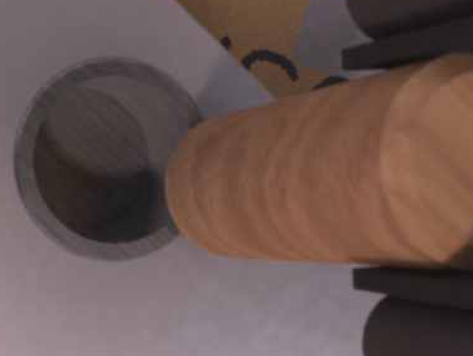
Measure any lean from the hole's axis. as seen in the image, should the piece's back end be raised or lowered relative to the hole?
it should be lowered.
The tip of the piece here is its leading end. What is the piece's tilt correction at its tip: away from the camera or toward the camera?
The tip needs 2° away from the camera.
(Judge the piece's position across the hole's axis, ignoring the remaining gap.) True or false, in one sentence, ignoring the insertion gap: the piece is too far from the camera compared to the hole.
True, it is too far from the camera.
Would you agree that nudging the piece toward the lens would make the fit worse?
No
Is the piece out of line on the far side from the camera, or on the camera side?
On the far side from the camera, 16 mm.
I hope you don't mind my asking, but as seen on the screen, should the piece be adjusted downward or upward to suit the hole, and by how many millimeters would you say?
Upward, 3 mm
